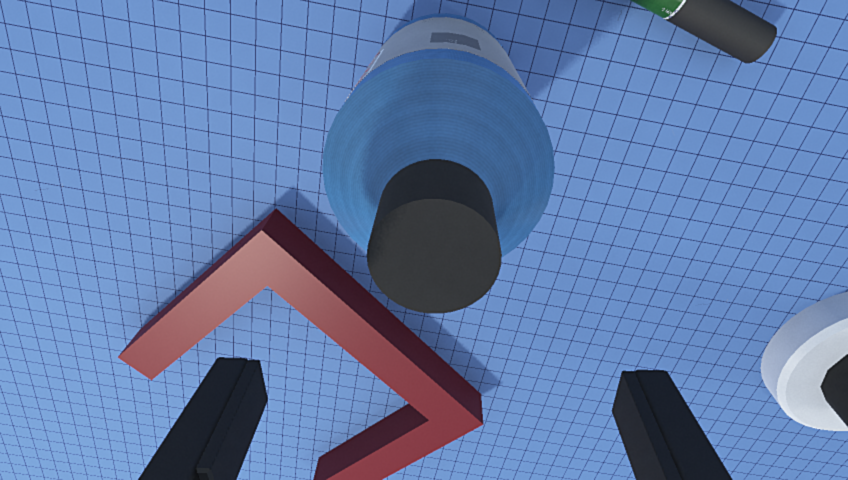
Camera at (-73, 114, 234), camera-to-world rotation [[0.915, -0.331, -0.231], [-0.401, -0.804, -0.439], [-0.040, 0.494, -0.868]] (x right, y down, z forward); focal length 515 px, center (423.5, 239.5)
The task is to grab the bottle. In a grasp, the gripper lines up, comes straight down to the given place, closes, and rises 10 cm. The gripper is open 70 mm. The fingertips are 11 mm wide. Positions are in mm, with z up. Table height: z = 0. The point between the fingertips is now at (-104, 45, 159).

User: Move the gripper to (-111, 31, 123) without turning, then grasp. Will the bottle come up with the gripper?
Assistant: No

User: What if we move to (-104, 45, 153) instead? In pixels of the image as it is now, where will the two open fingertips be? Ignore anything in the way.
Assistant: (274, 357) and (607, 367)

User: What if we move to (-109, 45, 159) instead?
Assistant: (243, 386) and (589, 397)
